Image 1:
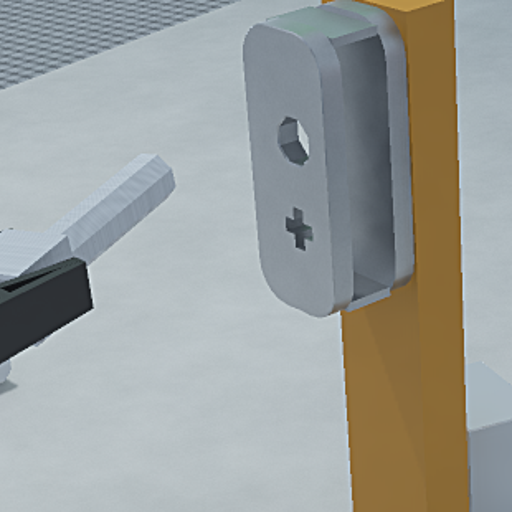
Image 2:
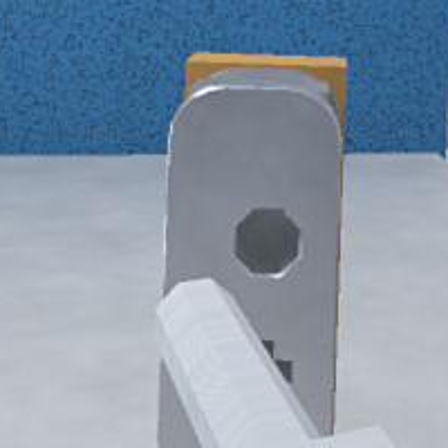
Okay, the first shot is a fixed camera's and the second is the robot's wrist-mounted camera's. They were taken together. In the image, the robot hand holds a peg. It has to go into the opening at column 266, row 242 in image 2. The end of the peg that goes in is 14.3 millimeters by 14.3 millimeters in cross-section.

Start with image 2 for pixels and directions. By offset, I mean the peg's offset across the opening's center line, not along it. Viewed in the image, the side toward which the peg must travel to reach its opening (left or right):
Right
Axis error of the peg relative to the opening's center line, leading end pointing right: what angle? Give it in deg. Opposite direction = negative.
-23
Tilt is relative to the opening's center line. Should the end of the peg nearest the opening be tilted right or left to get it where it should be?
right
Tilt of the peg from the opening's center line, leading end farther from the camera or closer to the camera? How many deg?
1° closer
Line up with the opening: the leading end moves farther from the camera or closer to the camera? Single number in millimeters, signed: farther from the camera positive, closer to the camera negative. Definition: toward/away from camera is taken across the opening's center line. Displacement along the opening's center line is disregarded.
-3.3
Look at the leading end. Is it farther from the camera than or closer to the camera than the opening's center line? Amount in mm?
3.3 mm farther
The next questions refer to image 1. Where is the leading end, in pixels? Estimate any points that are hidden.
(156,174)
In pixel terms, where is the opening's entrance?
(292,141)
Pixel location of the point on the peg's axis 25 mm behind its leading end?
(110,212)
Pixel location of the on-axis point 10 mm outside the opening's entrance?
(266,150)
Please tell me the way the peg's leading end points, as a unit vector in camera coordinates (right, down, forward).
[0.49, -0.55, 0.68]
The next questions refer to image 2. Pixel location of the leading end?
(192,315)
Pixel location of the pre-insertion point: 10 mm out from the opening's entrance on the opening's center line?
(263,256)
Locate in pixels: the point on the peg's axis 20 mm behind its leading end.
(222,371)
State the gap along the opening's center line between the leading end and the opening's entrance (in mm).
43.7
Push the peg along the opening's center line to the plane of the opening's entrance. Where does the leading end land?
(219,243)
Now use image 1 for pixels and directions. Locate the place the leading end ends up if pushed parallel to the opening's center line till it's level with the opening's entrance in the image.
(271,136)
